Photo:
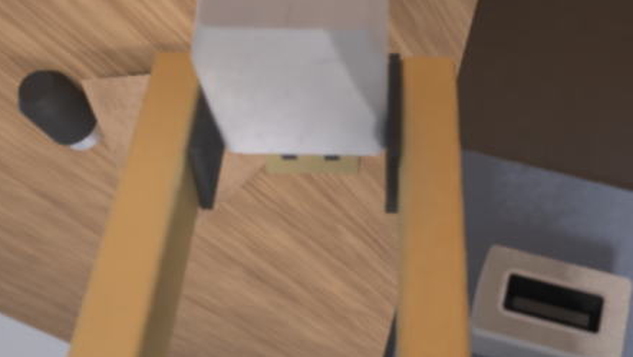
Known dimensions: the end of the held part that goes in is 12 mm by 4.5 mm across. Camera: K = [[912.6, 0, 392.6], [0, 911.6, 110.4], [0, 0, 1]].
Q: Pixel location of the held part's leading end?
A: (314, 158)
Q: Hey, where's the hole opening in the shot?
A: (553, 303)
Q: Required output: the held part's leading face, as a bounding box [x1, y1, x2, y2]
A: [267, 141, 361, 175]
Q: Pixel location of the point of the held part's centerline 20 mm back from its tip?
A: (302, 88)
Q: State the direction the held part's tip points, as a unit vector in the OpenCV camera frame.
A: [-0.01, 0.43, 0.90]
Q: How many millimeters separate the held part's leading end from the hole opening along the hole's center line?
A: 6.0 mm
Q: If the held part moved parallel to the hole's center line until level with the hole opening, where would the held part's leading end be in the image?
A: (317, 174)
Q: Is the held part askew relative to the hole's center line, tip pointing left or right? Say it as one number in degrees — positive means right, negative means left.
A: 0
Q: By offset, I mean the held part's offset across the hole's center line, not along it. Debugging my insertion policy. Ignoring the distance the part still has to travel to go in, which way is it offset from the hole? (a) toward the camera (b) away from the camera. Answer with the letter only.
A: b
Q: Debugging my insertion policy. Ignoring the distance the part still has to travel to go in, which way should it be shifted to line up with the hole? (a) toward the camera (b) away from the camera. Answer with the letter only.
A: a
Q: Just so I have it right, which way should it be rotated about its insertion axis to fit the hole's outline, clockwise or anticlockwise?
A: Clockwise
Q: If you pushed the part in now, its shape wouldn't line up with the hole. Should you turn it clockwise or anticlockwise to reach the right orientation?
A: Turn it clockwise.
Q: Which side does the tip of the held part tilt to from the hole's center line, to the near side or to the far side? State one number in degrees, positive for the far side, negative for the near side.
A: 0
